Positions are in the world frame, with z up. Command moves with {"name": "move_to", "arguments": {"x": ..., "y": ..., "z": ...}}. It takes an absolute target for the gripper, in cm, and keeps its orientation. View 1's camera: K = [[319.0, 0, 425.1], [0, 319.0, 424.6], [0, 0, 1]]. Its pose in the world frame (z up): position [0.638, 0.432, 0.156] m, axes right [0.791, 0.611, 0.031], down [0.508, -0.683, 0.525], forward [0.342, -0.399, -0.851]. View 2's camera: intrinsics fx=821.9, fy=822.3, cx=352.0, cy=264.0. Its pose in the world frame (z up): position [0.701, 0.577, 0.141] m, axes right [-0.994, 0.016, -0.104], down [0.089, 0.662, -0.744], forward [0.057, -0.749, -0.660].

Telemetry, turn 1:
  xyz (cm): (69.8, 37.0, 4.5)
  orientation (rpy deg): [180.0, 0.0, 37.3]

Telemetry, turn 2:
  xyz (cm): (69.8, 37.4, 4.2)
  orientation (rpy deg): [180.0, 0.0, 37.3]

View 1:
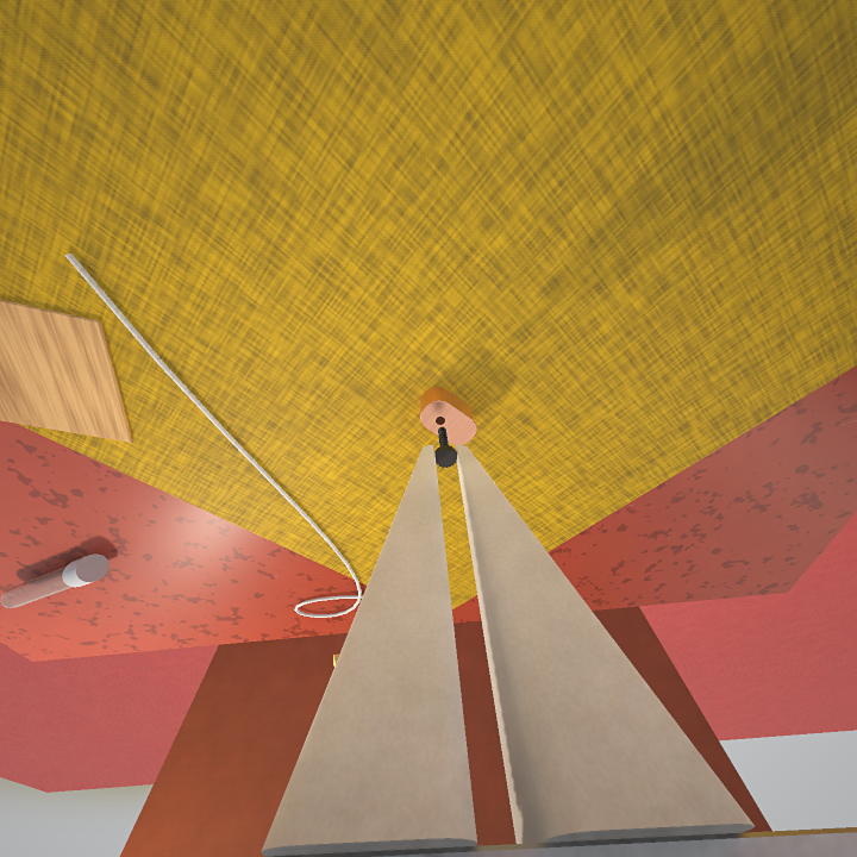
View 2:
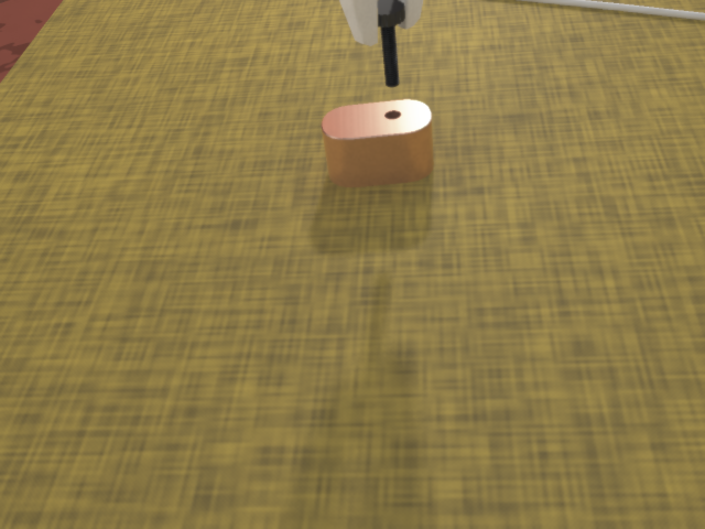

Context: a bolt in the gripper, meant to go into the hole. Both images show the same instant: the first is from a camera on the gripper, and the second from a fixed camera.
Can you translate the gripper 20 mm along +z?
{"name": "move_to", "arguments": {"x": 69.8, "y": 37.4, "z": 6.2}}
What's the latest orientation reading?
[180.0, 0.0, 37.3]
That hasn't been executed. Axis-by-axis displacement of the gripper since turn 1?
(0.0, 0.4, -0.3)
